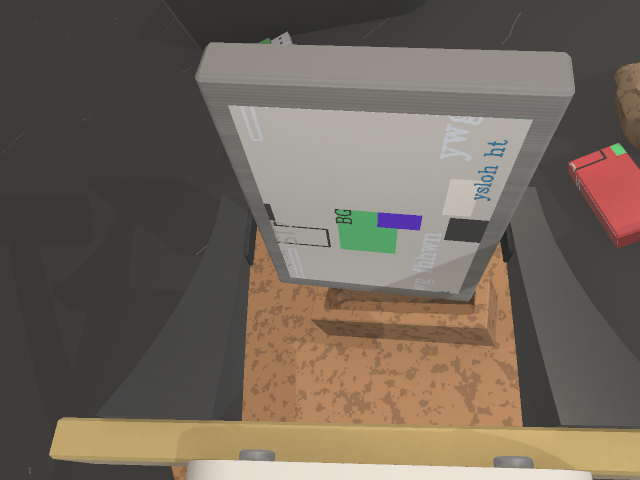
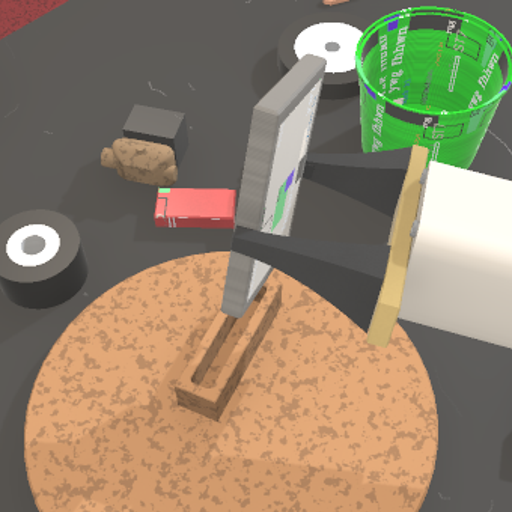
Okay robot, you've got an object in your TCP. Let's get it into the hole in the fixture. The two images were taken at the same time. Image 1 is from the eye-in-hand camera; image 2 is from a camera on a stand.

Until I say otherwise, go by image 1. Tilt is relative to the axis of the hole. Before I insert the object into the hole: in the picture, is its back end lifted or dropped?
Dropped

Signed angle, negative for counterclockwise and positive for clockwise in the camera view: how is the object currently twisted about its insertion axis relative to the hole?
-4°

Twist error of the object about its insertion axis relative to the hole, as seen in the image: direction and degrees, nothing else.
counterclockwise 4°

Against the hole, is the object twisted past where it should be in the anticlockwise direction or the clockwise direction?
anticlockwise

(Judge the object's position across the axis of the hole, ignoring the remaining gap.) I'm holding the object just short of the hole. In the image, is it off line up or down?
down

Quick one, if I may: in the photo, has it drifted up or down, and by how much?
Down, 9.5 mm

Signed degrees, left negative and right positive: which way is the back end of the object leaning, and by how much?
+20°

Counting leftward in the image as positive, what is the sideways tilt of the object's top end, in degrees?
-20°

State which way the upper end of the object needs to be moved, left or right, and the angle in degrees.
Left, 20 degrees

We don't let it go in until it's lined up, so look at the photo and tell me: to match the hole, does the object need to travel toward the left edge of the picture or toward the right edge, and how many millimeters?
Toward the left edge, 3.6 mm

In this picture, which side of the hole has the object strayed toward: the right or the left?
It has strayed toward the right.

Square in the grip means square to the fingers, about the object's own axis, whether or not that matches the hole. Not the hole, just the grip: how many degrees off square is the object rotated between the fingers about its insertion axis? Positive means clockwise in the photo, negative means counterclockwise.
7°

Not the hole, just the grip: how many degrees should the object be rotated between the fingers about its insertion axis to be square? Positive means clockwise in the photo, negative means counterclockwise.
-7°
